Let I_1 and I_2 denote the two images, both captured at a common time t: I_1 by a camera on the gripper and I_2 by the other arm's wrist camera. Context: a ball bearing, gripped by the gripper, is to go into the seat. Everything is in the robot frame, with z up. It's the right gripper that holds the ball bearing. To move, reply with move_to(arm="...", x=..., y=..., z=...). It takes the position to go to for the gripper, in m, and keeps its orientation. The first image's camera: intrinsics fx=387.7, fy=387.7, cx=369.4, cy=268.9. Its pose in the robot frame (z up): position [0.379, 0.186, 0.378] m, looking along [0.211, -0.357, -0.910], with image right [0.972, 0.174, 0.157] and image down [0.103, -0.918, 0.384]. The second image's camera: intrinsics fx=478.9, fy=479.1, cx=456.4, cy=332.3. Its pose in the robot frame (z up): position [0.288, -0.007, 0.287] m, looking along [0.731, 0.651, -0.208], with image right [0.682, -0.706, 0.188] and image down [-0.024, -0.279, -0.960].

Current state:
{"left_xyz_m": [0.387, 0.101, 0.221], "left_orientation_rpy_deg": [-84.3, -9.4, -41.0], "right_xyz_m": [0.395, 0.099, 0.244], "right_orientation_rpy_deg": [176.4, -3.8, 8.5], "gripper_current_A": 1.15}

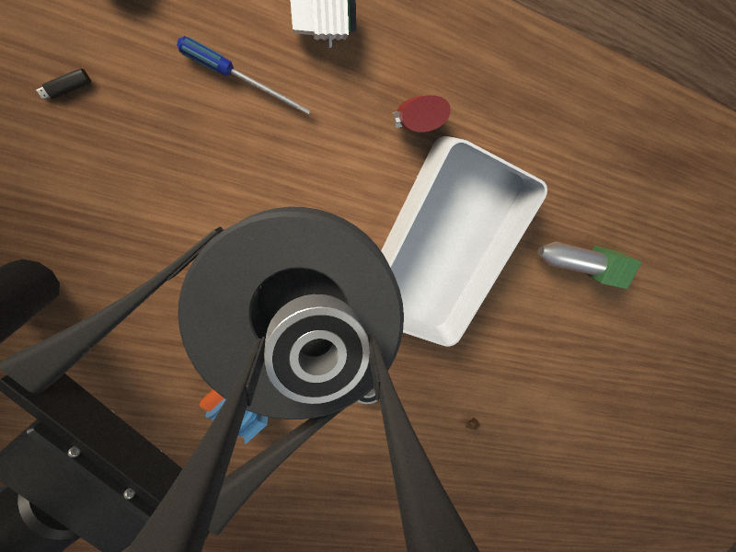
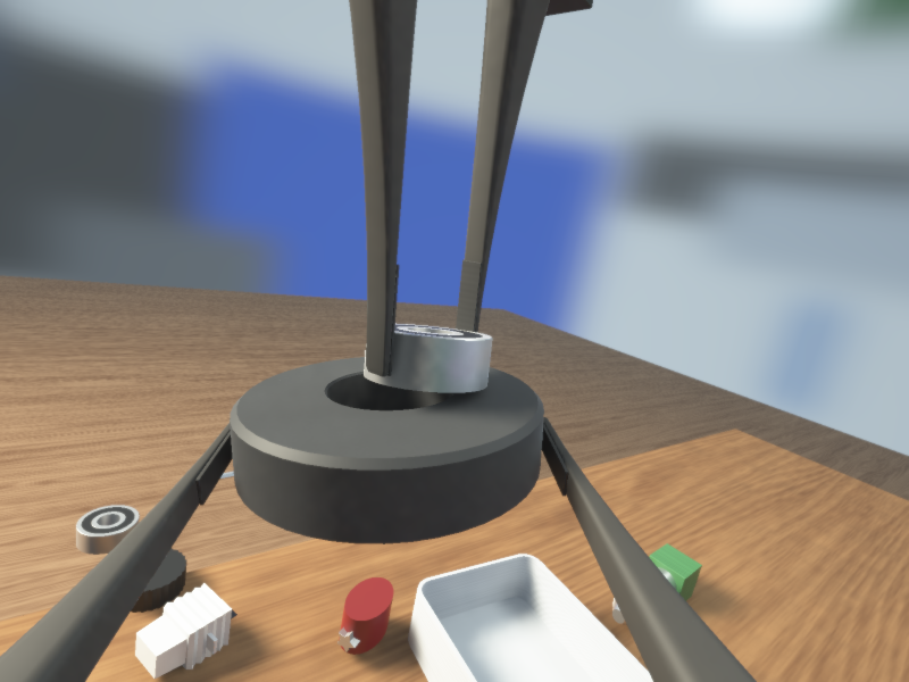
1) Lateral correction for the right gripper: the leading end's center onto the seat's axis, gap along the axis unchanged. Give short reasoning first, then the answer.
Now at [0.395, 0.099, 0.244]
Move by [-0.007, 0.008, -0.002]
x: 0.395 - 0.007 = 0.388
y: 0.099 + 0.008 = 0.107
z: 0.244 - 0.002 = 0.242
=> move_to(arm="right", x=0.388, y=0.107, z=0.242)
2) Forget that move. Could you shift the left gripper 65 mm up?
move_to(arm="left", x=0.387, y=0.101, z=0.286)
